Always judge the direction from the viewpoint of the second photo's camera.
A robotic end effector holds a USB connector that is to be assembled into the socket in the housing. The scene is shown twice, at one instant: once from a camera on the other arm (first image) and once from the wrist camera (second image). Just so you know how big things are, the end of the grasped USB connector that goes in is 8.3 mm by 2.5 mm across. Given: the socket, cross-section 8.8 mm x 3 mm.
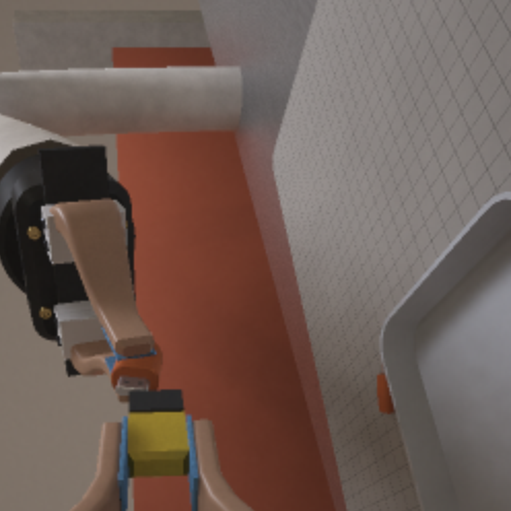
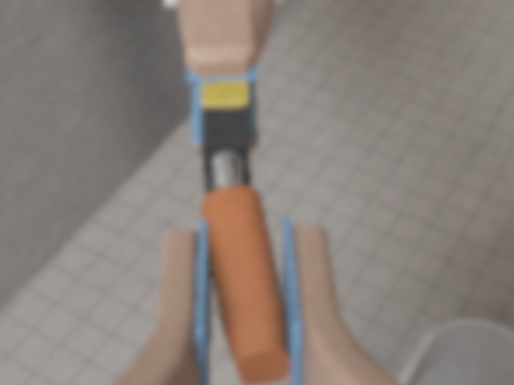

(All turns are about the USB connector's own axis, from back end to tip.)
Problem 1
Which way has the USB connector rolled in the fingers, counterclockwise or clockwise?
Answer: Counterclockwise
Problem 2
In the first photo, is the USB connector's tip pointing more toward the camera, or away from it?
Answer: Toward
